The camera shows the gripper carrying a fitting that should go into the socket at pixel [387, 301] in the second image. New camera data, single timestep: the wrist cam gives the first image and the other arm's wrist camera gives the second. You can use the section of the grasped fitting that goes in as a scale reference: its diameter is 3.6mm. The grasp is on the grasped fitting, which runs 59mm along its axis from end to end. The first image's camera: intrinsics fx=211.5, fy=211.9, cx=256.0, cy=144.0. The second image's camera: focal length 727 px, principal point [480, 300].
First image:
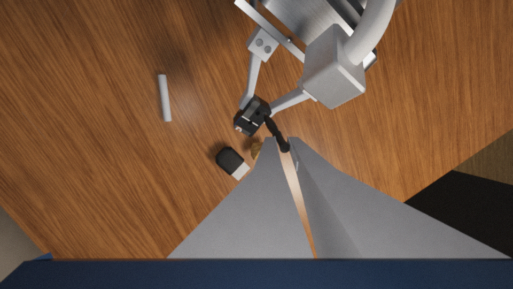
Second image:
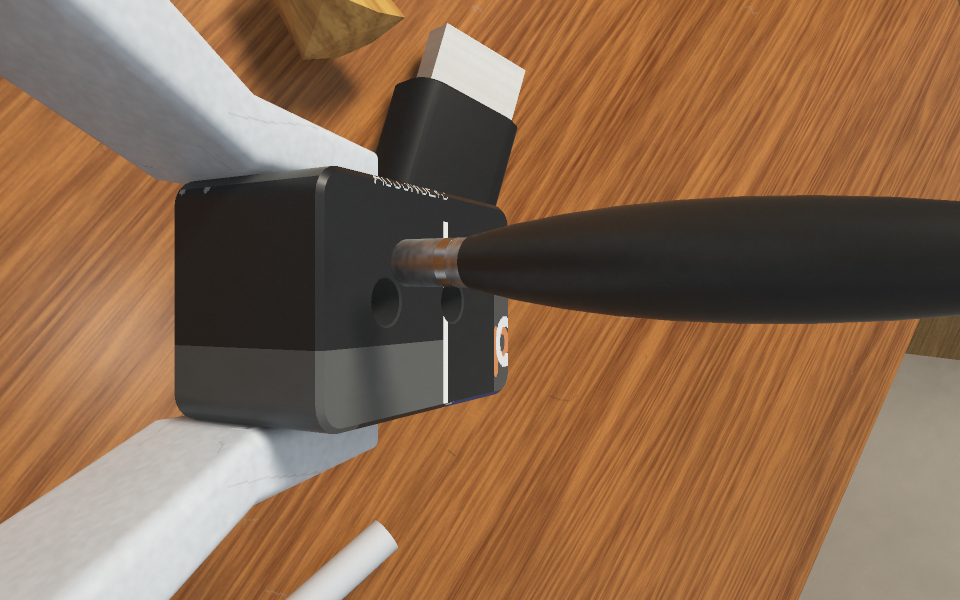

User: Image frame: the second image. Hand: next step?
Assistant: Tilt the fitting's tail end 8.3 degrees farther from the camera, pivoting on its tip. Move the fitting 3 mm down in the image and 4 mm farther from the camera. Then slide it straight in.
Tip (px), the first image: [264, 114]
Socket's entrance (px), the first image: [257, 113]
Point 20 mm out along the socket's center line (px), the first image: [260, 125]
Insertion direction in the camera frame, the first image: [-0.12, -0.59, 0.80]
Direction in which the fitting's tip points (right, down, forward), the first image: [-0.18, -0.48, 0.86]
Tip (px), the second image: [405, 262]
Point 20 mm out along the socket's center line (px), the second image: [614, 302]
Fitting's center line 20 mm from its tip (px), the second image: [653, 261]
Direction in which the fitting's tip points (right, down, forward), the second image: [-0.80, -0.02, 0.59]
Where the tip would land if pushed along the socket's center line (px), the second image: [354, 264]
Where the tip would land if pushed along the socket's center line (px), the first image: [263, 111]
